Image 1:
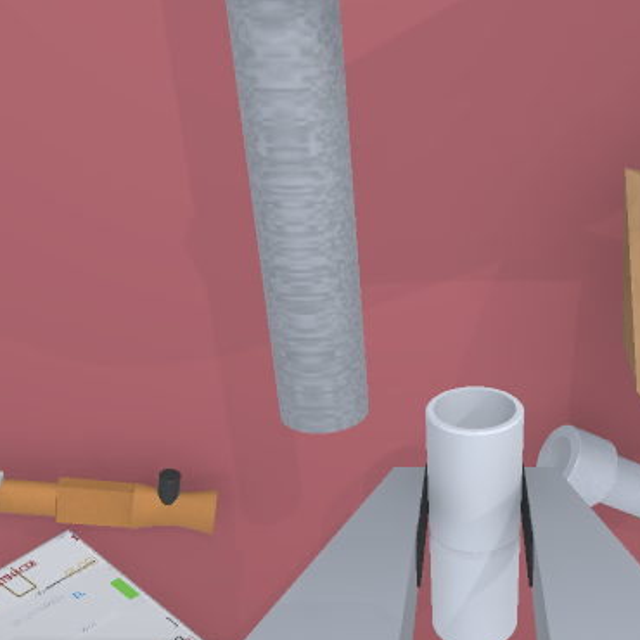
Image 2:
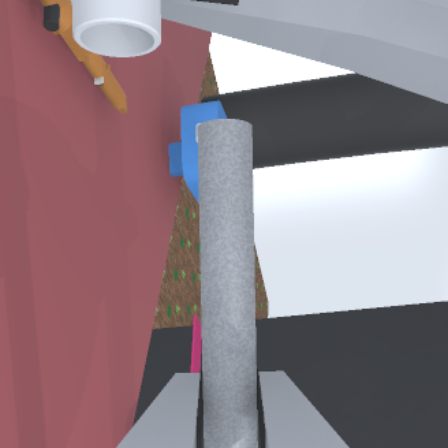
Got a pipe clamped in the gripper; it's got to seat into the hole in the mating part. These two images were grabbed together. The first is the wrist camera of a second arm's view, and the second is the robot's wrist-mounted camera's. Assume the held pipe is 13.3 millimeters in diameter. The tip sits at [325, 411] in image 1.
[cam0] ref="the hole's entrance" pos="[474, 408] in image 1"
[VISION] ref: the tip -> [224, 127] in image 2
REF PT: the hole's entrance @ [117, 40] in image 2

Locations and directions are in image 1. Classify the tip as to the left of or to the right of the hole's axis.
Left
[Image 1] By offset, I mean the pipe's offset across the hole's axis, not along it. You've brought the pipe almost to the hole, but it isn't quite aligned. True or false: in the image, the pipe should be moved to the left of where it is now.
False
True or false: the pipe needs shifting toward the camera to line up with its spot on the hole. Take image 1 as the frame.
False
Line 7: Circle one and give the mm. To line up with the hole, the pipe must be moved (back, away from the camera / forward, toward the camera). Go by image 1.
Back, away from the camera, 19.6 mm
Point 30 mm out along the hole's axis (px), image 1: [474, 249]
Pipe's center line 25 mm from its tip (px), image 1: [308, 252]
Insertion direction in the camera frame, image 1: [0.00, 0.87, 0.48]
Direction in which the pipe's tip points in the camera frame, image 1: [0.00, 0.87, 0.48]
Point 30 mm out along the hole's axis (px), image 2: [121, 185]
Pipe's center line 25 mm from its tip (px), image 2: [226, 230]
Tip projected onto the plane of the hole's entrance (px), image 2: [223, 79]
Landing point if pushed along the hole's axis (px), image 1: [331, 474]
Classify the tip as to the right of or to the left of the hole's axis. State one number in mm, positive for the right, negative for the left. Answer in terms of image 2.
23.5
